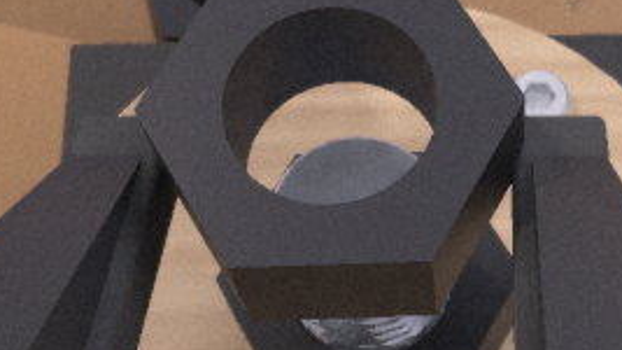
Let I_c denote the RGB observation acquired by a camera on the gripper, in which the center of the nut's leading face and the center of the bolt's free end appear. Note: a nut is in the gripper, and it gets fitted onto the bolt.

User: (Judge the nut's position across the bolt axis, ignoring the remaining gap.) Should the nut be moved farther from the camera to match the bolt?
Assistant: No
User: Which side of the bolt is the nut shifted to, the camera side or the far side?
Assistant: The far side, 1.3 mm.
